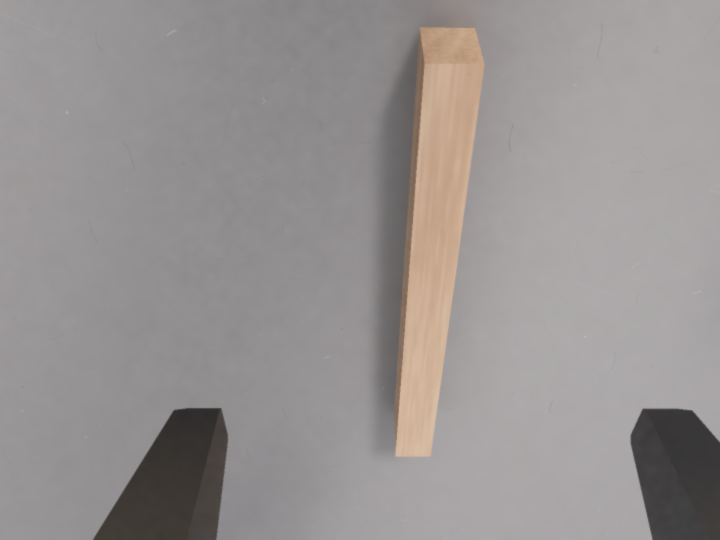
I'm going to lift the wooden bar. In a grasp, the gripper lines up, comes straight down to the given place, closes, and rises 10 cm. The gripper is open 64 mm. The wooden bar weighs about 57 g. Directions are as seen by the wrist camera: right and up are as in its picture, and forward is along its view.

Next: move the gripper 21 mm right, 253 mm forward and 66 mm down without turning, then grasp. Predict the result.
It's held firmly, and lifts cleanly.

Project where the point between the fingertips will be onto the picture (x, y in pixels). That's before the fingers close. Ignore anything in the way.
(422, 441)

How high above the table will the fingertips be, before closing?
16 mm

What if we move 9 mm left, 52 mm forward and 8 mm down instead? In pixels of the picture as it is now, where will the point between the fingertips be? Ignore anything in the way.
(370, 405)

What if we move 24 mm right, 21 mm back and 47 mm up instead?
(640, 85)

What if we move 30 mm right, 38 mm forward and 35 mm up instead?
(552, 216)

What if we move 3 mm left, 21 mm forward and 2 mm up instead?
(400, 386)

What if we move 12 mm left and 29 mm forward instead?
(353, 389)

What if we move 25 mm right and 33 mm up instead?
(587, 212)

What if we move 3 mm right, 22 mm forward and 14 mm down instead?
(432, 468)

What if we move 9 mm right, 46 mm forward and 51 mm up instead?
(451, 147)
